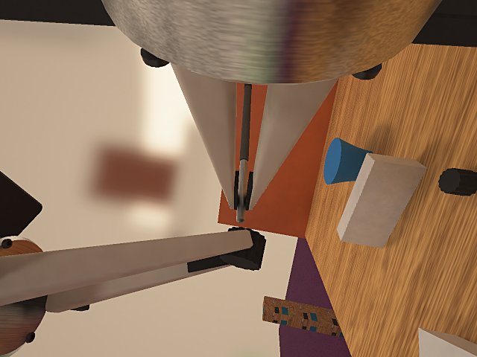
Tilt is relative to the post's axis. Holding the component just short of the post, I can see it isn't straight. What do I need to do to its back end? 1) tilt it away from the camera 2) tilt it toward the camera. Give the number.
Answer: 1

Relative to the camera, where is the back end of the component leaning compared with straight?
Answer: Toward the camera

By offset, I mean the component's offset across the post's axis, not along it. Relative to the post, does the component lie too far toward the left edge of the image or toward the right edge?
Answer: It lies too far toward the right edge.

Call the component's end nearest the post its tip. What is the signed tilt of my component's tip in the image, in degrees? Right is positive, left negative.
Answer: 12°

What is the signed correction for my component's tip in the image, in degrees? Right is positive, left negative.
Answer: -12°
